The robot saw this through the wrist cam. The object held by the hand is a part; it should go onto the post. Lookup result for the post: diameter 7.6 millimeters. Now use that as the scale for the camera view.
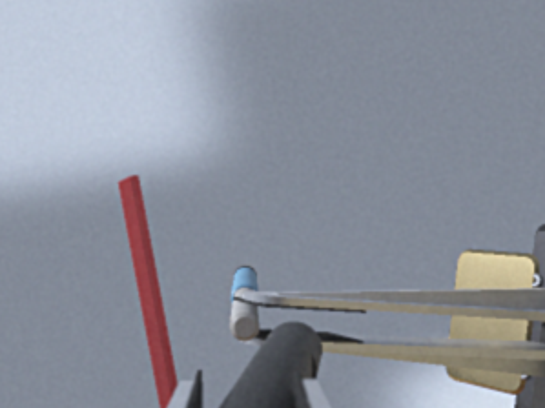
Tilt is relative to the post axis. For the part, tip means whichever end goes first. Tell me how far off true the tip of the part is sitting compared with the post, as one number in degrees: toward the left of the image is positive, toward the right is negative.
-8.0°
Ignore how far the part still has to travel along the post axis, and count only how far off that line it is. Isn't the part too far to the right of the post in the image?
Yes
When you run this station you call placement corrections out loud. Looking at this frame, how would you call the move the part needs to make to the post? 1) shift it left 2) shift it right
1
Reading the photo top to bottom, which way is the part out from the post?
Toward the bottom
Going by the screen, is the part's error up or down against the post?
The error is down on the screen.
